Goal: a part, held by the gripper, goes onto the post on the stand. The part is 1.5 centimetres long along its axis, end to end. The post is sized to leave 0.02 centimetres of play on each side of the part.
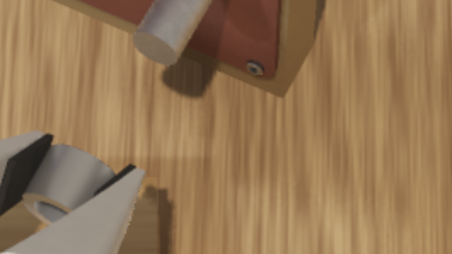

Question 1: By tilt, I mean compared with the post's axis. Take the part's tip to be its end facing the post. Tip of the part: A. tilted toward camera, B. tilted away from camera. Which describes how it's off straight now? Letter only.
A
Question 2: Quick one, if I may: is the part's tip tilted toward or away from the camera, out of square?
Toward
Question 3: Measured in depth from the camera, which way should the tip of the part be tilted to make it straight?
Away from the camera
